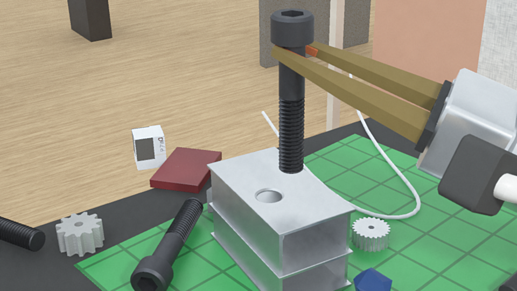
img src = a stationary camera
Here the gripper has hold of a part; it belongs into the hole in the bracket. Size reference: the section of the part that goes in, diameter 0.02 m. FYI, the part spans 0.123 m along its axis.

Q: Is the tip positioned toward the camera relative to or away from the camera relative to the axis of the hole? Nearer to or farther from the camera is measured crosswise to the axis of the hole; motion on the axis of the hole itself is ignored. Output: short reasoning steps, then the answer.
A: Tip at (291, 168), hole at (269, 195)
Gap along the axis ≈ 28.7 mm
Pushed straight in, it lands at (290, 200)
Its miss has a component of 4.6 px toward the camera
Scale that way ≈ 0.64 px/mm
Offset = 4.6 / 0.64 = 7.2 mm
Final answer: toward

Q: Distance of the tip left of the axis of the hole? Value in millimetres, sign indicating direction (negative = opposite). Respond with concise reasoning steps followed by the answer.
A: Tip at (291, 168), hole at (269, 195)
Gap along the axis ≈ 28.7 mm
Pushed straight in, it lands at (290, 200)
Its miss has a component of 21.5 px right
Scale that way ≈ 1.25 px/mm
Offset = 21.5 / 1.25 = 17.2 mm
Final answer: -17.2

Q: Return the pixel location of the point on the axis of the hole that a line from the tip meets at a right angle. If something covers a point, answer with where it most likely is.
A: (269, 164)
